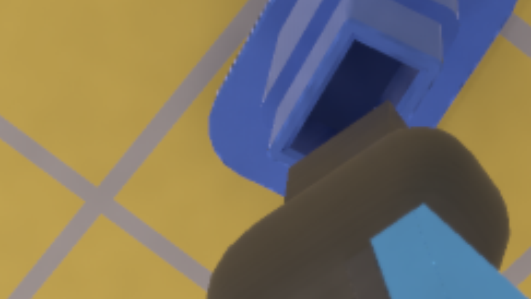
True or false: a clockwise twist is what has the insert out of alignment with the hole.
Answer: True
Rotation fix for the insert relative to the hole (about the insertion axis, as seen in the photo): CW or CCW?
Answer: CCW
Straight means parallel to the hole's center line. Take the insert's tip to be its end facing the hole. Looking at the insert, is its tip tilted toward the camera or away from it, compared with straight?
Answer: away
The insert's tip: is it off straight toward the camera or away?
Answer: Away, by 2°.
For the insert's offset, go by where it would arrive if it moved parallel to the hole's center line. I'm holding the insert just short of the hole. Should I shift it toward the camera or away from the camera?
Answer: I should shift it toward the camera.
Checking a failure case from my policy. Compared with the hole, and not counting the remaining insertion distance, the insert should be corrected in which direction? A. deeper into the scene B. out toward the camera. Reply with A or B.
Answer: B
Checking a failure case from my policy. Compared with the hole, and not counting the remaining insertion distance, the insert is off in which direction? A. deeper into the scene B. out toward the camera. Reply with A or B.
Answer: A
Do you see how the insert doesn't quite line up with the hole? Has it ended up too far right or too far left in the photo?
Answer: It's ended up too far right.
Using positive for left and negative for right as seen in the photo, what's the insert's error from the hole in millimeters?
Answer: -0.6 mm
